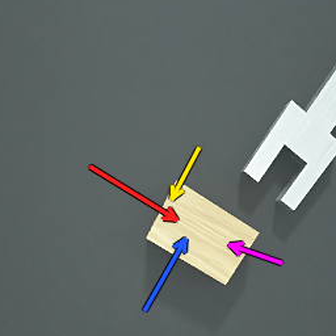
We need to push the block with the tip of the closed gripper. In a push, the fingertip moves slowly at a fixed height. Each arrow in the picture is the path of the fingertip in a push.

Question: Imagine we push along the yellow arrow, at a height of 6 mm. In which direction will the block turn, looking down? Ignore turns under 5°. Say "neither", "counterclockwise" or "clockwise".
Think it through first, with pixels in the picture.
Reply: The push goes from [198, 148] to [172, 198].
In the picture, it goes mostly down.
The center of mass is at [200, 234].
The push's line passes left of the center of mass.
Pushing down, left of the center of mass, turns it counterclockwise.
Answer: counterclockwise
